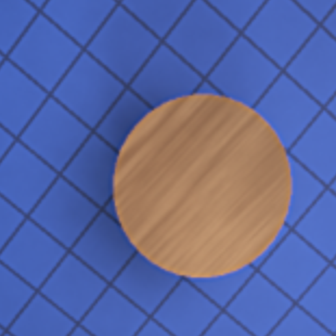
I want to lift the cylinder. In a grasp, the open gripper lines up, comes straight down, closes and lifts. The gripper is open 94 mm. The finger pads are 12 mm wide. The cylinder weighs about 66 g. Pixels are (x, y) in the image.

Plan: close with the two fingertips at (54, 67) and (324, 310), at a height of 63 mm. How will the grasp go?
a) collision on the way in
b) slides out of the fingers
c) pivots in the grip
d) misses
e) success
e
